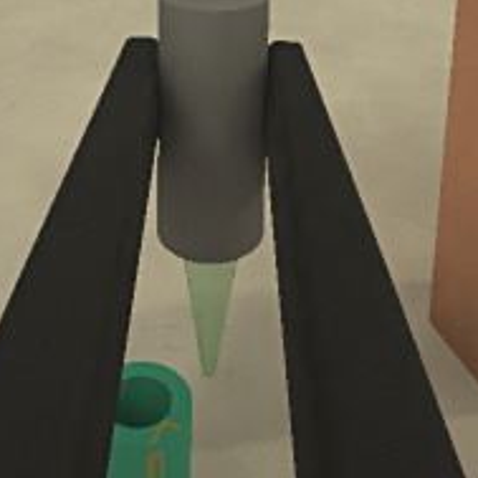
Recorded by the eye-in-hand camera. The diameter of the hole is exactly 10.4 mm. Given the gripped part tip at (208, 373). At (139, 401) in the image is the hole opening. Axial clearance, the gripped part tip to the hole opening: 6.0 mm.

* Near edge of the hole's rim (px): (137, 428)
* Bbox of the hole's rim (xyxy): [105, 376, 172, 428]
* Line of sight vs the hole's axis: 47°
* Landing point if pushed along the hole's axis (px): (207, 406)

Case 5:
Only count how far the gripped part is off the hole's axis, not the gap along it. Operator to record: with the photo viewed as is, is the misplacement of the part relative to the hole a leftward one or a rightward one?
Rightward

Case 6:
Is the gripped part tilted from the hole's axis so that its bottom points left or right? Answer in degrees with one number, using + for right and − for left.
1

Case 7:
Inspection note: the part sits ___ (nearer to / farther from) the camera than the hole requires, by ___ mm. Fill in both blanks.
Nearer to, 1.0 mm

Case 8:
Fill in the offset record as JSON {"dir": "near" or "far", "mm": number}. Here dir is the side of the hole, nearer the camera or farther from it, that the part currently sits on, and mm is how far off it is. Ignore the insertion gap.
{"dir": "near", "mm": 1.0}

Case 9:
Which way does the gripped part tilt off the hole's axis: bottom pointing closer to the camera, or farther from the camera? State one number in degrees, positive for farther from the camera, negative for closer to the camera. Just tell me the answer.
-2

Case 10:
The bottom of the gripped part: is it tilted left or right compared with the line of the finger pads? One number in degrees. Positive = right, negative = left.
1
